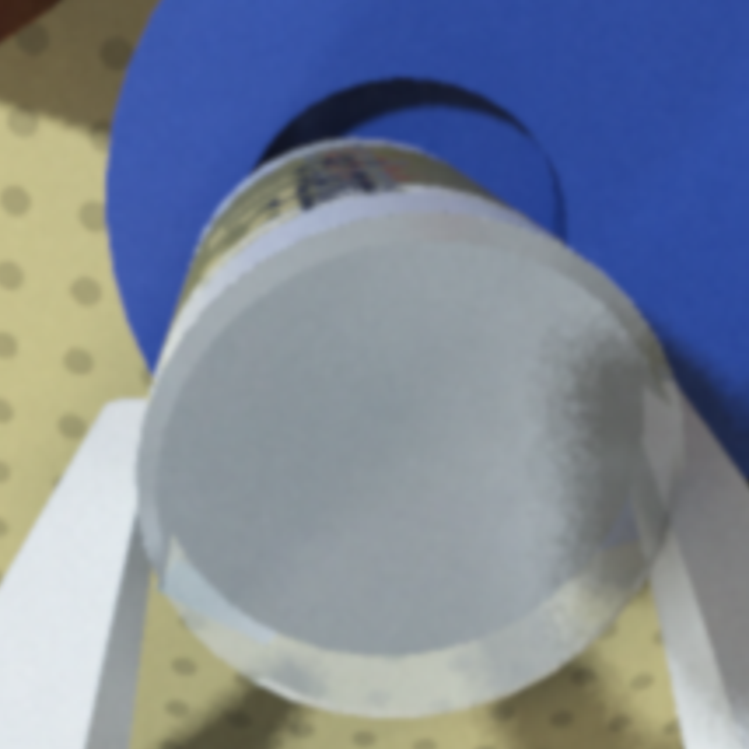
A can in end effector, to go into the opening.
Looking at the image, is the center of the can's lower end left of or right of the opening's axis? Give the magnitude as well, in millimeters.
Left, 7 mm
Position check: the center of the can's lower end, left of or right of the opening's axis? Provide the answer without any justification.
Left
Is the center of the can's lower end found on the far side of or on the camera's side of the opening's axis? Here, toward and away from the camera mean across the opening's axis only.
Far side
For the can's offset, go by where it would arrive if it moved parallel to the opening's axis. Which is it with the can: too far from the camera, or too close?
Too far from the camera, 6 mm.
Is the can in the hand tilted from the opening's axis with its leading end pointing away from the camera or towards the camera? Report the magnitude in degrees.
Away, 11.0°
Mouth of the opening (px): (403, 239)
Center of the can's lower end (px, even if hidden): (357, 307)
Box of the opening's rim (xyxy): [238, 78, 567, 383]
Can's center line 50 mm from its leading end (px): (399, 433)
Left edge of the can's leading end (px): (201, 318)
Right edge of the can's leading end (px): (509, 295)
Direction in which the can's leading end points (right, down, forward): [-0.07, -0.19, 0.98]
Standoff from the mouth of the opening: 10 mm
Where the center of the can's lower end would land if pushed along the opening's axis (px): (357, 277)
